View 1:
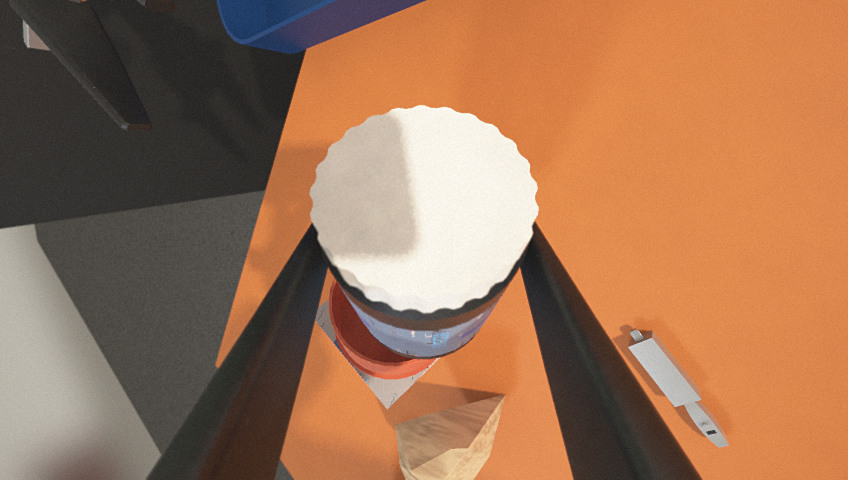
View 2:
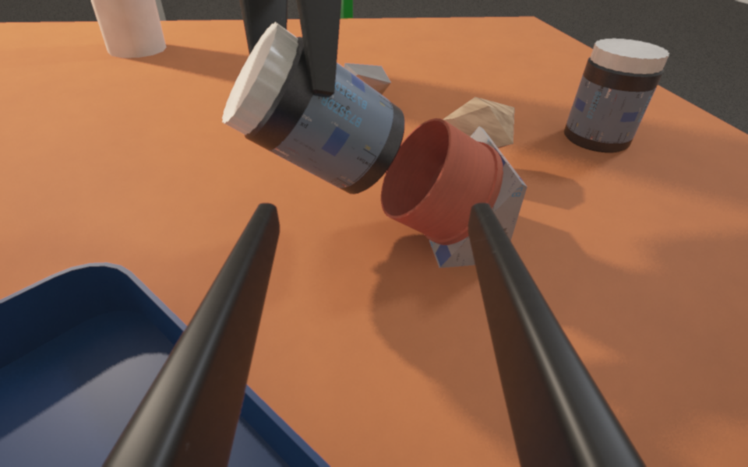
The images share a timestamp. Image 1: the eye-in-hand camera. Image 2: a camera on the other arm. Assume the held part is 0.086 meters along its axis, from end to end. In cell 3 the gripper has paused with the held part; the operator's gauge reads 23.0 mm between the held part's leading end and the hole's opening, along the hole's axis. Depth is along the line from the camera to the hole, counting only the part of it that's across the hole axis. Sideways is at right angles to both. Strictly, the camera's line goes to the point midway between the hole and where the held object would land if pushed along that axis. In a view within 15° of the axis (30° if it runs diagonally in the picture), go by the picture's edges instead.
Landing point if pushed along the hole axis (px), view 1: (420, 306)

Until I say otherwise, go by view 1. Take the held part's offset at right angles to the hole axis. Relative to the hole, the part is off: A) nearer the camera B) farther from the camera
A

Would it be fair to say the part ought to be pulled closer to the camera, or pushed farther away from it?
pushed
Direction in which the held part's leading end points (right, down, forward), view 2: [0.76, 0.38, 0.52]
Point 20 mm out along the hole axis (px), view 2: (387, 153)

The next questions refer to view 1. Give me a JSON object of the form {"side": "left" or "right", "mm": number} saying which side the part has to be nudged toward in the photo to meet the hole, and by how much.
{"side": "left", "mm": 14.1}

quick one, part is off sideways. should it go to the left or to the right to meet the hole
to the left
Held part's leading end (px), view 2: (373, 151)
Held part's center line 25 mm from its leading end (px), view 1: (423, 273)
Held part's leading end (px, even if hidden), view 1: (423, 292)
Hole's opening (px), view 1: (394, 298)
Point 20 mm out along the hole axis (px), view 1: (395, 286)
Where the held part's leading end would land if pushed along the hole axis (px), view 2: (401, 167)
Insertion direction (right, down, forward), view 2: [0.82, 0.36, 0.45]
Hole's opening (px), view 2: (412, 167)

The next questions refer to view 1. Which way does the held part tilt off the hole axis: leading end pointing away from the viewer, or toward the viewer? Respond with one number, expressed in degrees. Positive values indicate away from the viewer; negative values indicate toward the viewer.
+1.3

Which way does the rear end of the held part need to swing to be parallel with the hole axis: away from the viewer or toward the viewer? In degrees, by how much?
1.3° away
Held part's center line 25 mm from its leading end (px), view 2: (341, 131)
